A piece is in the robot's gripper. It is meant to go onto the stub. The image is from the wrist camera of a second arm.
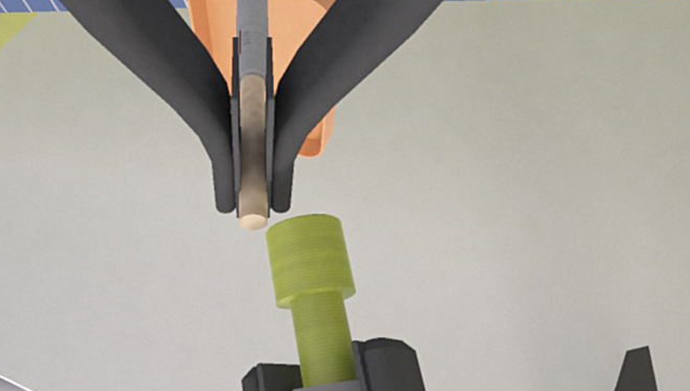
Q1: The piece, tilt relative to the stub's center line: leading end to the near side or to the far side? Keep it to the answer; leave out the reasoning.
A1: near side
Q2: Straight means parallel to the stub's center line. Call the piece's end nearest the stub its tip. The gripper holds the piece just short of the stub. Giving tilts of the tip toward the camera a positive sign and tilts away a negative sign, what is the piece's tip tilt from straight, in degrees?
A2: +12°
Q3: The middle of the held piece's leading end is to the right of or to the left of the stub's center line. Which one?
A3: right
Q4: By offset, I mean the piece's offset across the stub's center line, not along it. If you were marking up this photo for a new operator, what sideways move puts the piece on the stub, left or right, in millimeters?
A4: Left, 10.0 mm
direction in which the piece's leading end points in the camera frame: [-0.15, -0.91, 0.39]
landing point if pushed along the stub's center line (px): (302, 220)
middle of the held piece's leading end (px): (302, 228)
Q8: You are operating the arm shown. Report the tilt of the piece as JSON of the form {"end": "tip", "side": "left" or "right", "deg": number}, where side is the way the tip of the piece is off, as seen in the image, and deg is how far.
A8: {"end": "tip", "side": "left", "deg": 7}
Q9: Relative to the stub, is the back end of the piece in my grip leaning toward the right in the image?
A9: Yes
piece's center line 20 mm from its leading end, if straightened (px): (309, 322)
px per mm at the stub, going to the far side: 2.7
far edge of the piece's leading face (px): (300, 240)
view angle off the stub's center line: 57 degrees
